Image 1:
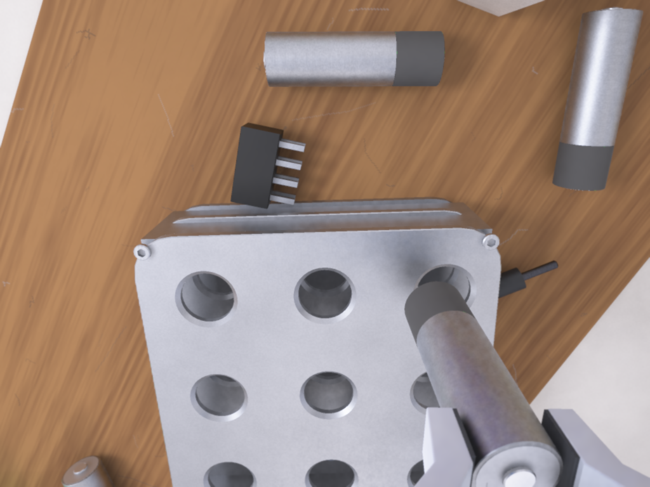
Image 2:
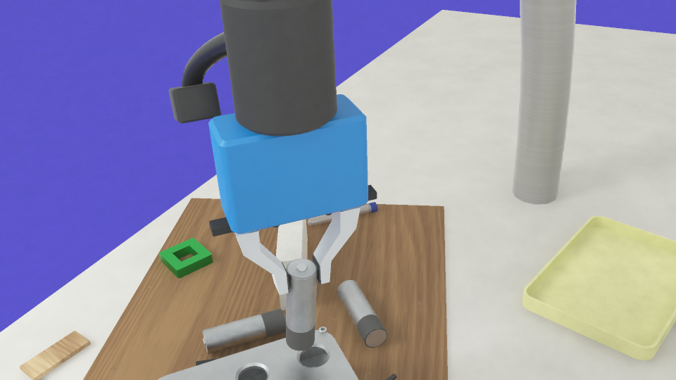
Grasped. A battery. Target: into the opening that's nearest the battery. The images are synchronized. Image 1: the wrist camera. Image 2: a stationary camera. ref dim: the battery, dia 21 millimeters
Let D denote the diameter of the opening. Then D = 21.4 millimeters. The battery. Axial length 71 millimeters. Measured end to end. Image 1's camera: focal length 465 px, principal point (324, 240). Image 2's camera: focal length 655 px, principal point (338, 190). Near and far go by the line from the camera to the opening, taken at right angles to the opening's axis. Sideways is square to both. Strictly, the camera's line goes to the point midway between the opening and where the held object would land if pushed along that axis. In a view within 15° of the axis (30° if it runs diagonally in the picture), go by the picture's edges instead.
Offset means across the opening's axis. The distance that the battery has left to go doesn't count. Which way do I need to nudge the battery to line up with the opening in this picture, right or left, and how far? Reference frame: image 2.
Right, 8.6 mm
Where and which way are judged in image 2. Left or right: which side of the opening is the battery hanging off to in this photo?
left
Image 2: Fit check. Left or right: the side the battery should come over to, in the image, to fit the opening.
Right
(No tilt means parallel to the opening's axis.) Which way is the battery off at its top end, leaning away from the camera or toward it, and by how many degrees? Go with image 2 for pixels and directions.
Toward the camera, 4°
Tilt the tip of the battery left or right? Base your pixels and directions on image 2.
Right
